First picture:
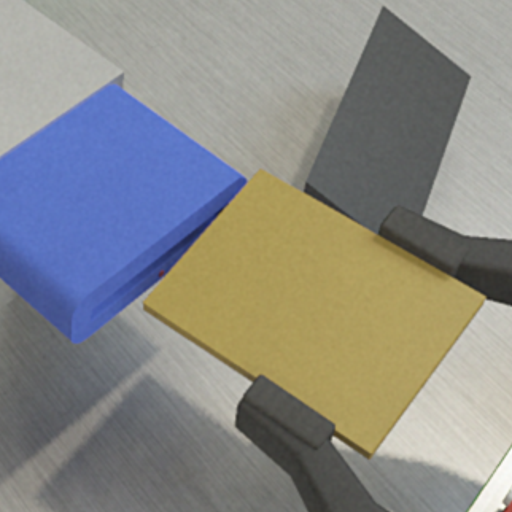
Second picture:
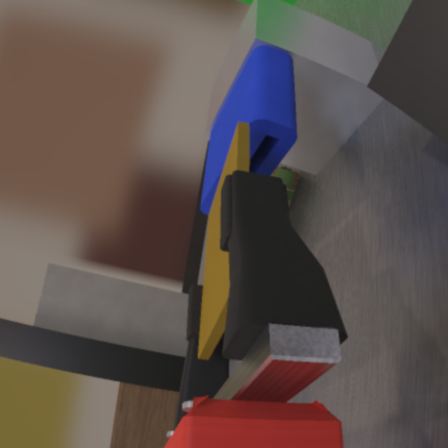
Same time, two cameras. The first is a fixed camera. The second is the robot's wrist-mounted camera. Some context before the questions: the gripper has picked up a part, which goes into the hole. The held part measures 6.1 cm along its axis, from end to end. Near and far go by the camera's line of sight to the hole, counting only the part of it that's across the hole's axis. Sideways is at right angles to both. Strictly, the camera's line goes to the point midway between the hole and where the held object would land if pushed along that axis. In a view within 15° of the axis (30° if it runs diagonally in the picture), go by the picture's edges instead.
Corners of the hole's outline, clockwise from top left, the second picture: (266, 134), (279, 139), (228, 211), (218, 208)
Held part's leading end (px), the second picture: (226, 173)
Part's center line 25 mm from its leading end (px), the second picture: (223, 227)
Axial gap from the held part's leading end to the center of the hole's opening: 6.5 mm

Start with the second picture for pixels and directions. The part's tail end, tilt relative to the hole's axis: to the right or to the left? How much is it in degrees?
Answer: Right, 2°

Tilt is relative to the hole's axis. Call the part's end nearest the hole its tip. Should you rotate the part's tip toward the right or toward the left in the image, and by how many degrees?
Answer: Toward the right, 2°

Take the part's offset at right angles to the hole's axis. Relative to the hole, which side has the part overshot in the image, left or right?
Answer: Left

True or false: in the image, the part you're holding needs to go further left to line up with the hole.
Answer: False
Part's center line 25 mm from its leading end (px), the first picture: (290, 290)
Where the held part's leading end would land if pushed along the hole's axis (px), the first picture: (182, 221)

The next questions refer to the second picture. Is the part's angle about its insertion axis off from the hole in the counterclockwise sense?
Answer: Yes.

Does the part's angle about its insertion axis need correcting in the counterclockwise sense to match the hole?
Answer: No.
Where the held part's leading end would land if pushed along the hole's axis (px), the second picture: (228, 160)

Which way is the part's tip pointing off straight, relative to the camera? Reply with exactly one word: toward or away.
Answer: away

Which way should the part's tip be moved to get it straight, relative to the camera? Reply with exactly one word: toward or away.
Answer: toward

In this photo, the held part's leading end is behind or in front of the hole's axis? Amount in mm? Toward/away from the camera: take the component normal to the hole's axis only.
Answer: In front, 9.3 mm

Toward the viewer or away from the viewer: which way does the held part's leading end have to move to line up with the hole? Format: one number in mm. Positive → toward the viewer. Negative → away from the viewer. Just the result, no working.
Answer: -9.3
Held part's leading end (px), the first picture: (202, 236)
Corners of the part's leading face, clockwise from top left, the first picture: (260, 167), (259, 176), (142, 309), (141, 301)
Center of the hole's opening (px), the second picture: (245, 177)
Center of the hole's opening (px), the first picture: (161, 260)
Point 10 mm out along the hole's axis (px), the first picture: (191, 284)
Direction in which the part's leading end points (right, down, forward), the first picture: [-0.75, -0.48, 0.46]

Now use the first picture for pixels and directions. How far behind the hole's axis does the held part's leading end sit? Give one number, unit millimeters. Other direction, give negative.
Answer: -4.7
